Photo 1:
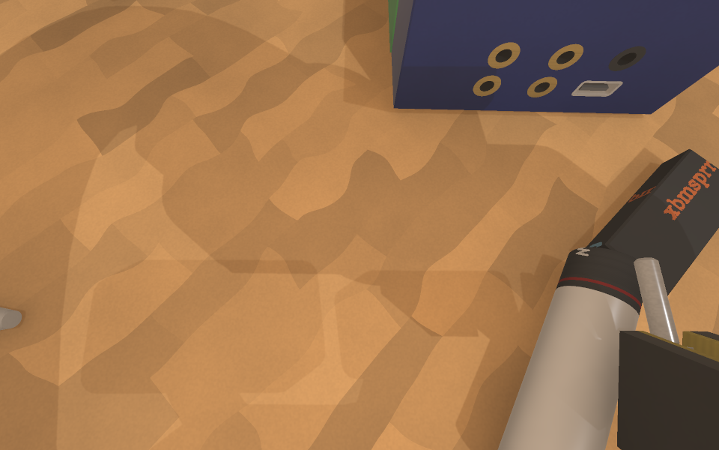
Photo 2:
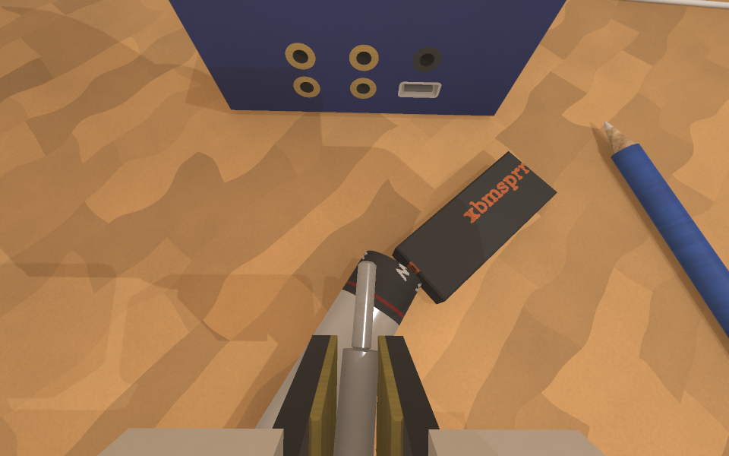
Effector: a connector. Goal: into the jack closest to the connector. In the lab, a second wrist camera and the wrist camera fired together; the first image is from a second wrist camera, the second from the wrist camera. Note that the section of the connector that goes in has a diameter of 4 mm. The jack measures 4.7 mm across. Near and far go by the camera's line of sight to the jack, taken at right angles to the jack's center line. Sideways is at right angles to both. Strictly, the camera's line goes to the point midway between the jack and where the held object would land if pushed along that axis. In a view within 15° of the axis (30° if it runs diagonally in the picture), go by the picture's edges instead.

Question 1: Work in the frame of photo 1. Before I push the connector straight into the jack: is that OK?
Not yet. Swing the connector's tail end 3 degrees to the right, pivoting on its leading end. Shift the connector 0.0027 m to the left and 0.0007 m further from the camera. Then guide it straight in.
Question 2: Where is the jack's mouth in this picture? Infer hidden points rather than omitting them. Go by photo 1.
[565, 57]
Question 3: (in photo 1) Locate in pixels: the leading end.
[645, 258]
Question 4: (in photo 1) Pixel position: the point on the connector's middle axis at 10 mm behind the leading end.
[656, 304]
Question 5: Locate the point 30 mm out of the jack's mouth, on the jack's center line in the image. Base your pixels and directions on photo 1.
[591, 139]
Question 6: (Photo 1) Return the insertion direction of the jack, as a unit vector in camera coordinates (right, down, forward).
[0.01, -0.94, 0.34]
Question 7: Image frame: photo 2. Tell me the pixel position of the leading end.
[367, 262]
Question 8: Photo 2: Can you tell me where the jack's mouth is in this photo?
[363, 58]
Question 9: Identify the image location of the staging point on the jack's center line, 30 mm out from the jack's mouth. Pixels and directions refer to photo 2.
[362, 141]
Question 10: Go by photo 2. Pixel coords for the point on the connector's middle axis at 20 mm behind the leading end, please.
[360, 360]
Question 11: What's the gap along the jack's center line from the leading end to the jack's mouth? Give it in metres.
0.0637 m
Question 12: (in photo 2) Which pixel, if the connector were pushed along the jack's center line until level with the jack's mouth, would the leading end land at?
[368, 51]
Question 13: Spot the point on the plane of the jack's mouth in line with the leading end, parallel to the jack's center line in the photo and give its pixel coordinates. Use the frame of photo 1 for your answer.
[575, 50]
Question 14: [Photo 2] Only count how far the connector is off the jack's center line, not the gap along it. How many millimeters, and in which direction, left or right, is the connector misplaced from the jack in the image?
1.4 mm, right
